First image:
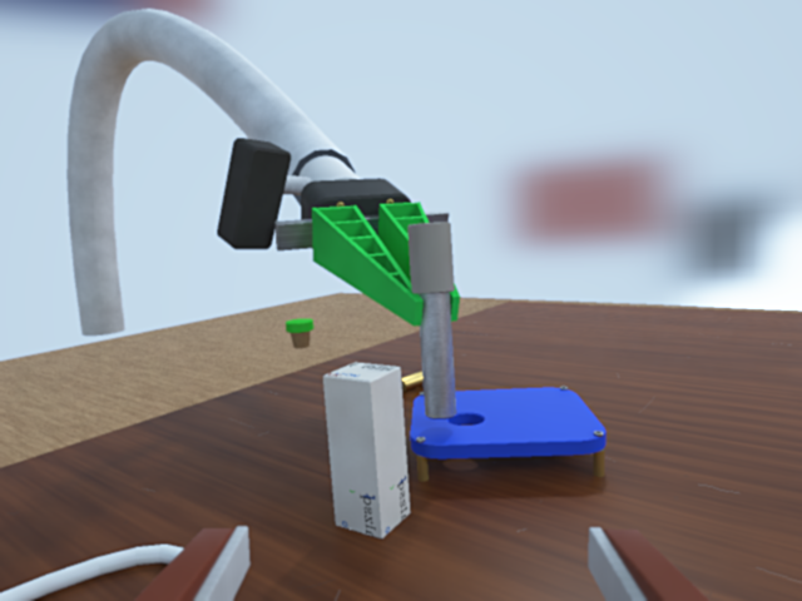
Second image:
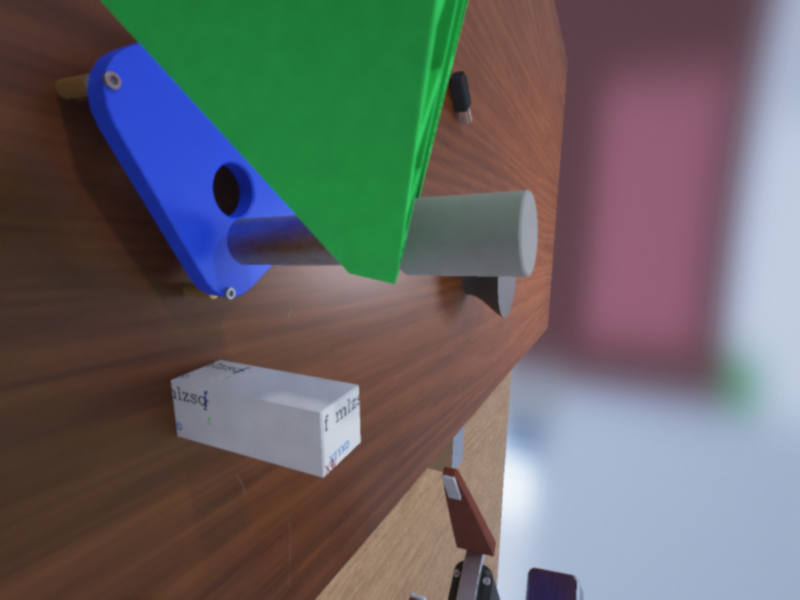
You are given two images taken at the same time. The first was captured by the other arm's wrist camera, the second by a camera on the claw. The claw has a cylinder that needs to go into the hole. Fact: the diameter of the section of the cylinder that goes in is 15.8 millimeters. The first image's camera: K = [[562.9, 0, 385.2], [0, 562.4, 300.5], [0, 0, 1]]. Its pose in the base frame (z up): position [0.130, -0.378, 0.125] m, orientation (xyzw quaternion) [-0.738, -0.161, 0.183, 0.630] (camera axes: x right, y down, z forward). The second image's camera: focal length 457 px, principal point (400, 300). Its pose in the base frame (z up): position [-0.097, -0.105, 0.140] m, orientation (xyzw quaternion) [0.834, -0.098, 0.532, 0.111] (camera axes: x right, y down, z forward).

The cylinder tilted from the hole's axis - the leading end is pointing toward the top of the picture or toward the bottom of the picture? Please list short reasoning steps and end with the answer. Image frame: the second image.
Leading end at (242, 241)
50 mm back along its center line: (369, 238)
If it were straight, that would be at (372, 246)
The difference has a component of 8.6 px toward the top of the picture
At about 3.43 px/mm, that's 8.6 / 3.43 = 2.5 mm
Its rear end leans asin(2.5 / 50) = 3° that way, so its leading end points toward the bottom of the picture
Answer: Down

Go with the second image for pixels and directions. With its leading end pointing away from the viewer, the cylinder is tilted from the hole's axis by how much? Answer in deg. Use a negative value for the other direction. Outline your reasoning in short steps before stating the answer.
If it were straight, the cylinder would be seen about 47° from end-on
It's seen about 44° from end-on
Its rear end leans 47 - 44 = 3° toward the viewer, so its leading end points away from the viewer
Answer: 3

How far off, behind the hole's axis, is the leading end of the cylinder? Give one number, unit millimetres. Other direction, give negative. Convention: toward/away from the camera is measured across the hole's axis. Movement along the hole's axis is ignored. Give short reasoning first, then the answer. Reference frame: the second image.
The second image: leading end at (242, 241), hole at (235, 190)
The first image: leading end at (440, 415), hole at (465, 418)
Let g be the gap along the axis, d the offset away from the second image's camera, and s the offset downward in the second image
s ≈ 17.2 mm
In the second image it looks 0.8 mm out along the axis: 0.72 g + 0.69 d - 0.05 s = 0.8
In the first image it looks 1.9 mm out along the axis: 0.94 g - 0.16 d - 0.31 s = 1.9
Solving: g = 6.9 mm, d = -4.8 mm
Answer: -4.8
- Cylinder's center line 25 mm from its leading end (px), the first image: (437, 366)
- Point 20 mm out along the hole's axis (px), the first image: (464, 381)
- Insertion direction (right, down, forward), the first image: [0.07, 0.99, 0.14]
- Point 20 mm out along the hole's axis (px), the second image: (281, 189)
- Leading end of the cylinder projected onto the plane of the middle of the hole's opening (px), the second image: (227, 241)
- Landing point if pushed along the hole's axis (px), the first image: (441, 428)

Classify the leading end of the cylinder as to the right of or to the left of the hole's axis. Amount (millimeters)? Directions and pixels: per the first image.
12.6 mm left

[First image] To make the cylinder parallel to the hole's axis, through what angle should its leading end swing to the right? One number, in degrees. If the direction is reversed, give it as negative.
0
